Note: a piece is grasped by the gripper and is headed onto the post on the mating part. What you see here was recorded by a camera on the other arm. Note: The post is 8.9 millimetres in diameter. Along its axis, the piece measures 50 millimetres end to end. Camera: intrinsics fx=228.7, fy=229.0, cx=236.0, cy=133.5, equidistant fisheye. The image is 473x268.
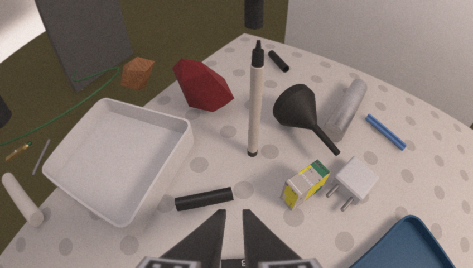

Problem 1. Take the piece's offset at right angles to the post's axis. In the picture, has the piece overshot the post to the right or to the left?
It has overshot to the left.
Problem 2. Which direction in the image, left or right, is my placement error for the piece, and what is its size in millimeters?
Left, 3.4 mm
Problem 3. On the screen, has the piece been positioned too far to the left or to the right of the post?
It has been positioned too far to the left.
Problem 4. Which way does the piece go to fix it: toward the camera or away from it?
Toward the camera, 3.6 mm.
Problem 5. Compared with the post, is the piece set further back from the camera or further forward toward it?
Further back
